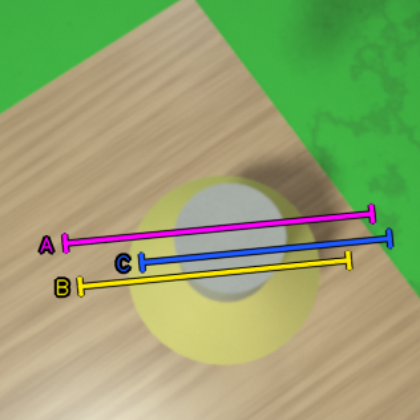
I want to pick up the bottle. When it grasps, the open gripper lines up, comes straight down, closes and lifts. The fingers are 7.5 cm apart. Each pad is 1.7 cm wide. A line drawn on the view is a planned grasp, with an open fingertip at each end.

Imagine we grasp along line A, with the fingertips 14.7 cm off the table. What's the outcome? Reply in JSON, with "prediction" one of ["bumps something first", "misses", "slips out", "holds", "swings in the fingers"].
{"prediction": "misses"}
